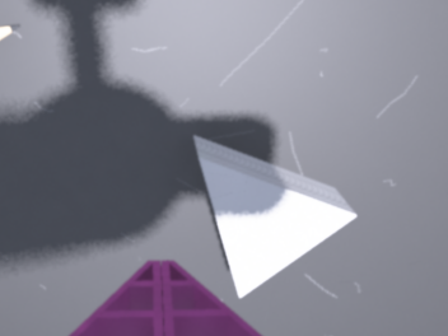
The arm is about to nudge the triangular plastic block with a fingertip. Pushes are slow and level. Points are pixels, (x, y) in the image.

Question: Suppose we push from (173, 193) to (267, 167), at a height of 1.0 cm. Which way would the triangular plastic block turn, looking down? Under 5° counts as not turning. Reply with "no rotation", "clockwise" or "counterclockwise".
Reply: clockwise
